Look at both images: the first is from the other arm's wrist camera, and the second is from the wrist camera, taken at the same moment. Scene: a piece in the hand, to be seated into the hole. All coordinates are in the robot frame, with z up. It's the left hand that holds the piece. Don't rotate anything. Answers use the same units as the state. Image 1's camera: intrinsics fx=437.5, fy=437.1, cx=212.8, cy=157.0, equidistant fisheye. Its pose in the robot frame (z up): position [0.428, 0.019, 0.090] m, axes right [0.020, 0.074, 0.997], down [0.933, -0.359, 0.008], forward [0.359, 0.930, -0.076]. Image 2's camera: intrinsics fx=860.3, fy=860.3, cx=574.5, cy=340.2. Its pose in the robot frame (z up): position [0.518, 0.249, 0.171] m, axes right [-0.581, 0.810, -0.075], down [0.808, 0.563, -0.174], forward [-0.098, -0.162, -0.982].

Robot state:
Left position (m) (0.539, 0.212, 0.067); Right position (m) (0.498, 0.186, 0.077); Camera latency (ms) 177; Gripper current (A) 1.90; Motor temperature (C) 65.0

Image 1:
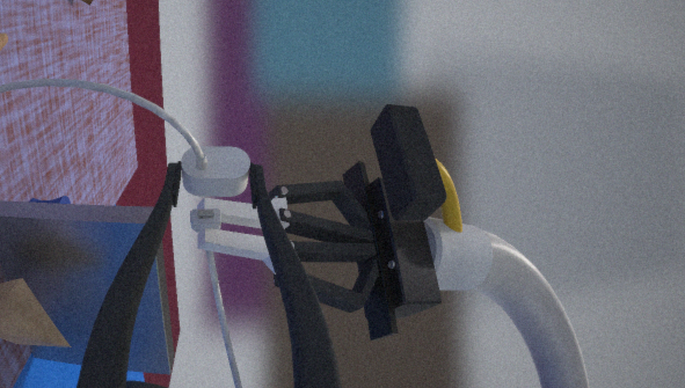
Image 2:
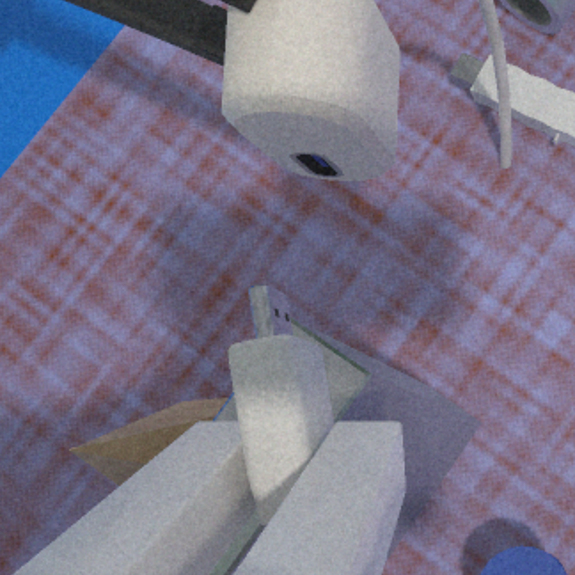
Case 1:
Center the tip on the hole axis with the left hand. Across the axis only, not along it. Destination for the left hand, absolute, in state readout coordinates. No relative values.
(0.536, 0.216, 0.065)
